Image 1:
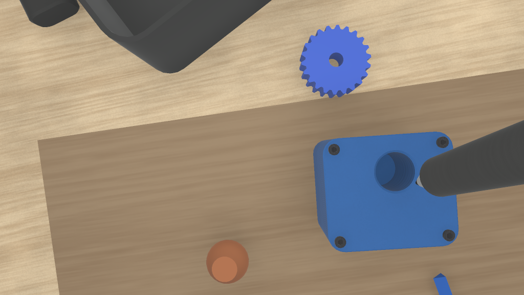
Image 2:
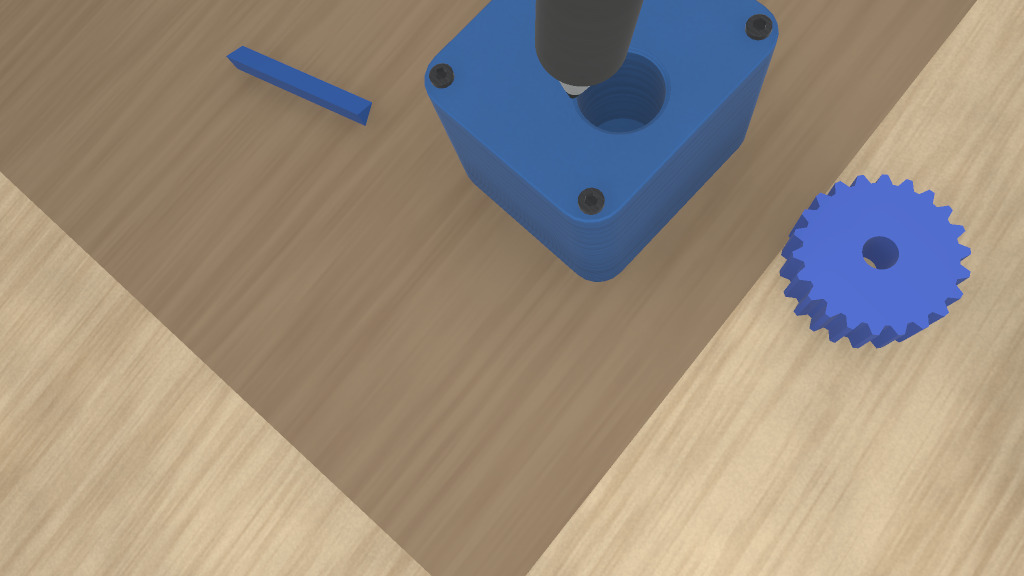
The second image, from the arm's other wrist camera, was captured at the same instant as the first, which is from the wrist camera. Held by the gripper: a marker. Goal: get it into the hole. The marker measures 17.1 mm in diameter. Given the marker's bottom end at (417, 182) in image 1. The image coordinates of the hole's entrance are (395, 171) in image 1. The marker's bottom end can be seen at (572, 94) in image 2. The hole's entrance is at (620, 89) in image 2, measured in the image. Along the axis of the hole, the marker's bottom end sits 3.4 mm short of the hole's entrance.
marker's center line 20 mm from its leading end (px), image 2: (579, 57)
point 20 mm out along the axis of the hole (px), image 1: (409, 174)
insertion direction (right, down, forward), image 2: [0.14, 0.25, 0.96]
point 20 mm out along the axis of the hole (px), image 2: (620, 38)

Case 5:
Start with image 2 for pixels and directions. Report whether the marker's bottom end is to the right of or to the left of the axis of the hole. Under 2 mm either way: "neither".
left

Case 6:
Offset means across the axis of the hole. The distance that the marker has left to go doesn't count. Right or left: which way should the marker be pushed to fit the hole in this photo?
It should be pushed to the right.
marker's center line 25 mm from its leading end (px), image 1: (438, 176)

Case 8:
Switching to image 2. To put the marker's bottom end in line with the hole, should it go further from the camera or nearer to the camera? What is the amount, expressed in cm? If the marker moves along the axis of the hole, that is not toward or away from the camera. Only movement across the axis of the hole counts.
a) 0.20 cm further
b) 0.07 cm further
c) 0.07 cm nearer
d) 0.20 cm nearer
a

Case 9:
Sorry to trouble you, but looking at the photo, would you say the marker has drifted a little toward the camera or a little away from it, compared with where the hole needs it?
toward
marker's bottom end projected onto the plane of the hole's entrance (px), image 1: (414, 182)
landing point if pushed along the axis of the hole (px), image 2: (573, 102)

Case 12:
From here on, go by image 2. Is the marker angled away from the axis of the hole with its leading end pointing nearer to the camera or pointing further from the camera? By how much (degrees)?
further, 8°

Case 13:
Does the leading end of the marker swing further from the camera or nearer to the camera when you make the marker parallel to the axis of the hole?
nearer
